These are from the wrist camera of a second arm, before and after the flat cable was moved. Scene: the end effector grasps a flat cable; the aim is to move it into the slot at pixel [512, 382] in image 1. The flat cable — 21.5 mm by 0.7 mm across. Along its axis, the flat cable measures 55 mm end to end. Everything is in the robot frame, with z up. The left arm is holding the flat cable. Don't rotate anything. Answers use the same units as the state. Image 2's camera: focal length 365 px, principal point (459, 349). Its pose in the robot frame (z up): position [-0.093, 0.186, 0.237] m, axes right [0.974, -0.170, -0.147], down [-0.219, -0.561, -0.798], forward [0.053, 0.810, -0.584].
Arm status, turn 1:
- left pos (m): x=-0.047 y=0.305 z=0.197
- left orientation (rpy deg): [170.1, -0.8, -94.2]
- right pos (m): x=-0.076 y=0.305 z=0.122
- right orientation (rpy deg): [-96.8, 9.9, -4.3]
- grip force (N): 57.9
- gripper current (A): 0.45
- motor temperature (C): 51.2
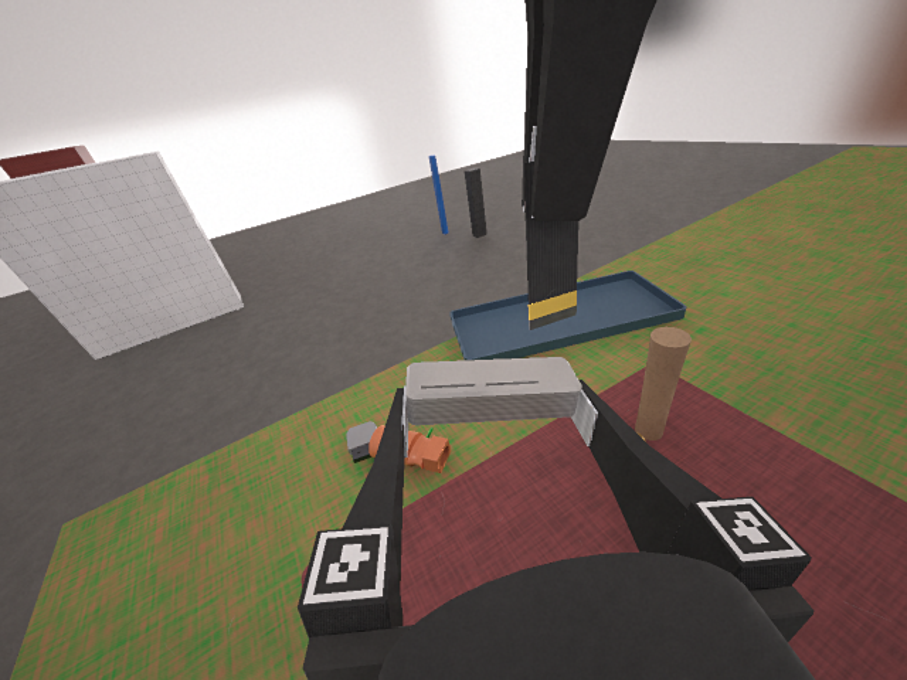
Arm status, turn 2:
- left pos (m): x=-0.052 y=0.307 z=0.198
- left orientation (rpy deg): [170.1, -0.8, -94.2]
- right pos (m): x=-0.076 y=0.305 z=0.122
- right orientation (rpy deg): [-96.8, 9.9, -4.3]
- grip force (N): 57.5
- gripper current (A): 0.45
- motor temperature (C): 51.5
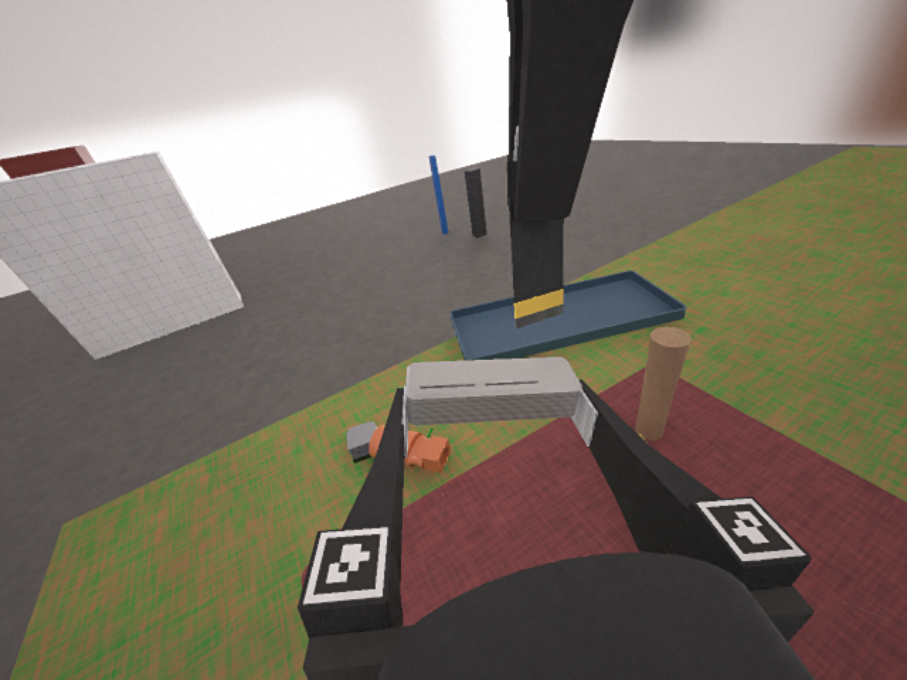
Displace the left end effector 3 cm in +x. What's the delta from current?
x=0.030 y=0.000 z=0.000
